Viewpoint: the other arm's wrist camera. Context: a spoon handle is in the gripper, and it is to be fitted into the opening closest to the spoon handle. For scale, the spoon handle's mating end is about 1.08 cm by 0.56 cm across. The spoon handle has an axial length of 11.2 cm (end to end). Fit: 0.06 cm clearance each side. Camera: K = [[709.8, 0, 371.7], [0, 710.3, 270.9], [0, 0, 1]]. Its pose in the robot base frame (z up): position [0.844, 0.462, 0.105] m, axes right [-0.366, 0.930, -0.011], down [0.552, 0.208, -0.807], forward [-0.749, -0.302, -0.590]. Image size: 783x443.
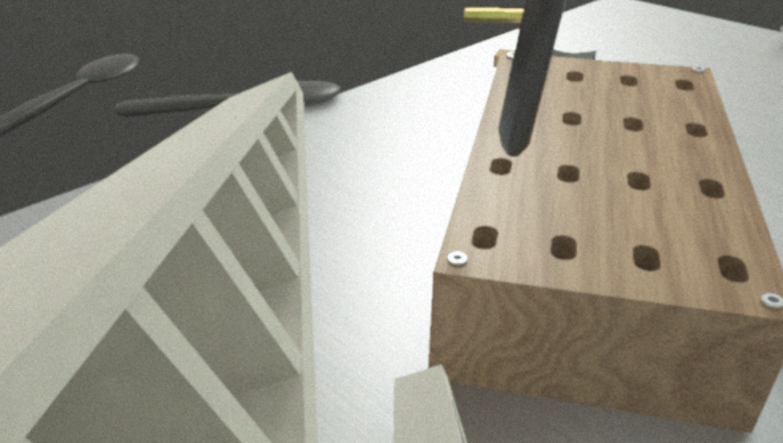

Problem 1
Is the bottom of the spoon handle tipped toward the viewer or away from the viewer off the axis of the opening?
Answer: Away
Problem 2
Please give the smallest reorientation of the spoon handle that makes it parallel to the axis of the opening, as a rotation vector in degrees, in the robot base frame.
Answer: [7, -5, 0]
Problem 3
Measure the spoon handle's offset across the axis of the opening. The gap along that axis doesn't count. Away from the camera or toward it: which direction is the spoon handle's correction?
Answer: Away from the camera.
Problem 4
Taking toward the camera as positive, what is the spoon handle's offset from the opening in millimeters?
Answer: 4.2 mm
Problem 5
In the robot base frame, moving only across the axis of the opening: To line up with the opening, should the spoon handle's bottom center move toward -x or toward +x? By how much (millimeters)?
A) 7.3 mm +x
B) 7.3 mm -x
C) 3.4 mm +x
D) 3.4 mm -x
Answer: D
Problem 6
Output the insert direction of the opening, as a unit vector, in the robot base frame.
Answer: [0.00, 0.00, -1.00]
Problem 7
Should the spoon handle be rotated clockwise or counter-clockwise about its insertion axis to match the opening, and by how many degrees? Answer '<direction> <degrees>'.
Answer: clockwise 30
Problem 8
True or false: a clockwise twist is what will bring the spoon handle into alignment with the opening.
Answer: True
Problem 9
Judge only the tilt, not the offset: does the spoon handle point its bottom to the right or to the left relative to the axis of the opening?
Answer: Left
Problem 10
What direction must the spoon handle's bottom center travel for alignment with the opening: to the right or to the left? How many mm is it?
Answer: Left, 4.1 mm
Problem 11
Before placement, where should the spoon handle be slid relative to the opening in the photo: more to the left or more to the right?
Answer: It should be slid more to the left.
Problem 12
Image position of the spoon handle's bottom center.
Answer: [510, 149]
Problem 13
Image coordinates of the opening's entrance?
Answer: [484, 237]
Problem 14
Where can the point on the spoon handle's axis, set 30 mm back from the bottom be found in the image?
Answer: [538, 30]
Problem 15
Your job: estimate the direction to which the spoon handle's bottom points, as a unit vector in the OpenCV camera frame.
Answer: [-0.06, 0.72, 0.69]
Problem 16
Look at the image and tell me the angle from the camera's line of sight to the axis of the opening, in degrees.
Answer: 57°
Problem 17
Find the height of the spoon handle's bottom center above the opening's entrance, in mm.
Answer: 28.6 mm
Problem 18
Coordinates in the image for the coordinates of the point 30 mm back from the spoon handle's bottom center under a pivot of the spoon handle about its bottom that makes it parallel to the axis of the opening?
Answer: [524, 23]
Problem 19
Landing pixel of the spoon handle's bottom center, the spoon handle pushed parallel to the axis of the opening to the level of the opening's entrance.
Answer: [499, 247]
